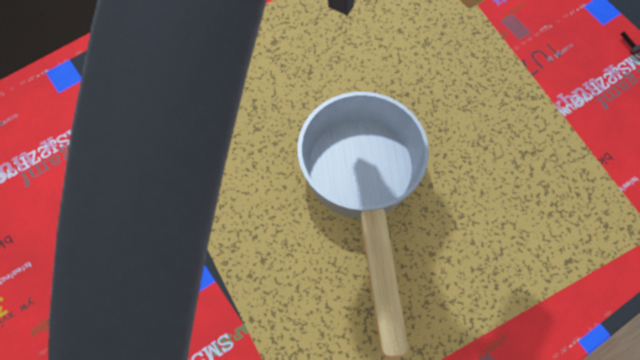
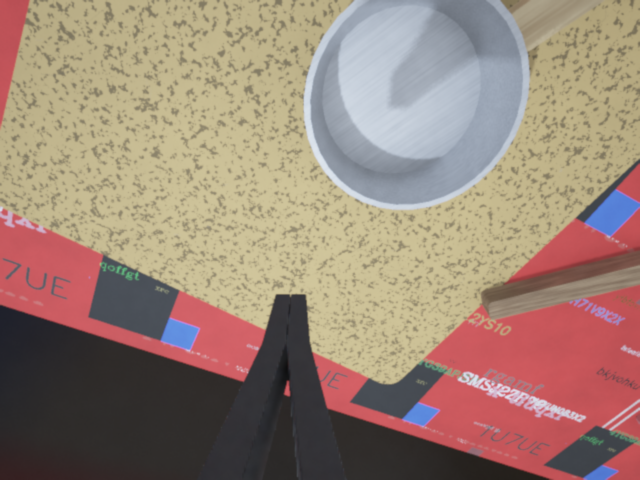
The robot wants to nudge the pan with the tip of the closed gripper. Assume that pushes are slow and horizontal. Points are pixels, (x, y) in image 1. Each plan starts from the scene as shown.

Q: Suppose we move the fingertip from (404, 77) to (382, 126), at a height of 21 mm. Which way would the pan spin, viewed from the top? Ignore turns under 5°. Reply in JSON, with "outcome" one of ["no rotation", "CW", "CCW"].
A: {"outcome": "no rotation"}

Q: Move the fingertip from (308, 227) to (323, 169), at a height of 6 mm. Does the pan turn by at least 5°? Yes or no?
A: Yes

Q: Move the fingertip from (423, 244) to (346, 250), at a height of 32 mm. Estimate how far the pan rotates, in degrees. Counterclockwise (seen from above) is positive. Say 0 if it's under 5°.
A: -28
